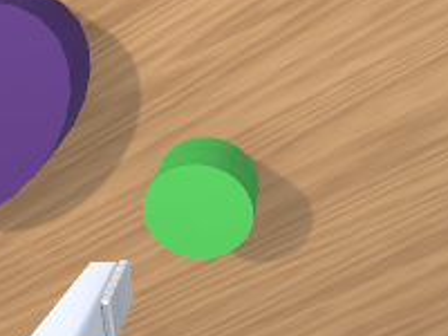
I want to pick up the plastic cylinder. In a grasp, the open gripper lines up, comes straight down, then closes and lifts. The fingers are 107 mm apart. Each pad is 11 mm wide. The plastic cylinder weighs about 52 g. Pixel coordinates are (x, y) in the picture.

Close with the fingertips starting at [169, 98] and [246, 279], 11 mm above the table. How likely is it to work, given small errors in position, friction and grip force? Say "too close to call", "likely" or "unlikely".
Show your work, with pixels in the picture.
Way in: clear.
The fingers overlap it by 16 mm from their tips.
Width at the pads: 51 mm
Once gripped, the pads press on it head-on.
Weight: about 52 g
Center of mass: [203, 197], 3 mm horizontally from the middle of where it's gripped
The pads can hold that.
Answer: likely
